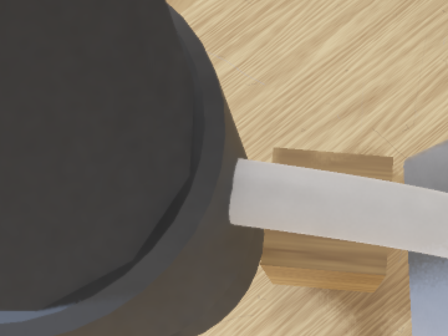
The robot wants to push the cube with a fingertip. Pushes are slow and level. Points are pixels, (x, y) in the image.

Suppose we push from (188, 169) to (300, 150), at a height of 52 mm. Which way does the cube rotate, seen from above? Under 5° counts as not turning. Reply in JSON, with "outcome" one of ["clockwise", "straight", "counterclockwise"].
{"outcome": "clockwise"}
